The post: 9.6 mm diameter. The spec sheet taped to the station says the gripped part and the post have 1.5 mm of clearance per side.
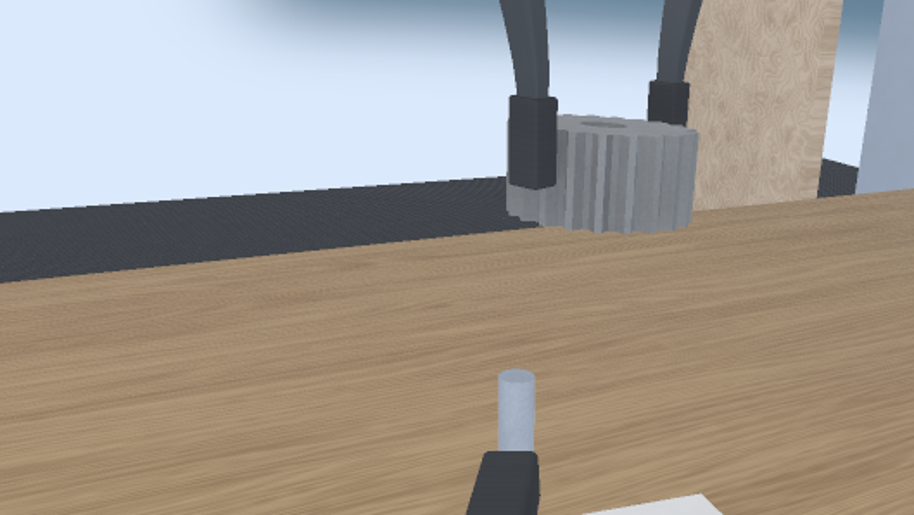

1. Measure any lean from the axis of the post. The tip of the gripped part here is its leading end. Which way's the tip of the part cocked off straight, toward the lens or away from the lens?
Toward

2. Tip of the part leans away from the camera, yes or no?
No

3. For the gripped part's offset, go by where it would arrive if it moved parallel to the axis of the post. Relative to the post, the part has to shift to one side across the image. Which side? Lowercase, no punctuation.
left

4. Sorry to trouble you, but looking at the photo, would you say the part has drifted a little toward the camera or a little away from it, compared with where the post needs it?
away

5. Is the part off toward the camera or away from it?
away

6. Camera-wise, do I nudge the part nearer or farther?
nearer
